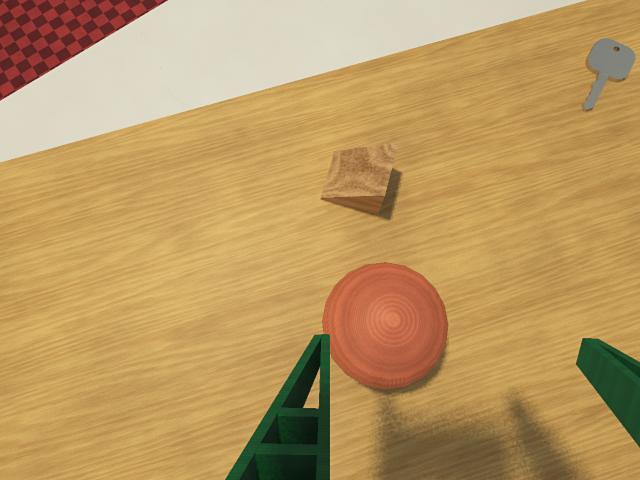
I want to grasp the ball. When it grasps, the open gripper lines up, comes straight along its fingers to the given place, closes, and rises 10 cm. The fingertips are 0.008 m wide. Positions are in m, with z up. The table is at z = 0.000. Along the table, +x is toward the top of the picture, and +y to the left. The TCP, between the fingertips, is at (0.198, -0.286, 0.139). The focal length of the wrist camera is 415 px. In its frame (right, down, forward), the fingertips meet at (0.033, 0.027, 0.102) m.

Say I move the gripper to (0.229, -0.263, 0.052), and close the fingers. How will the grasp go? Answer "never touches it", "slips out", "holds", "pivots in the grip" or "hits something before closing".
hits something before closing

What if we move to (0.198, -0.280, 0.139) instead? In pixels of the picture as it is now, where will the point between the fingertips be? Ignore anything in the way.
(427, 349)
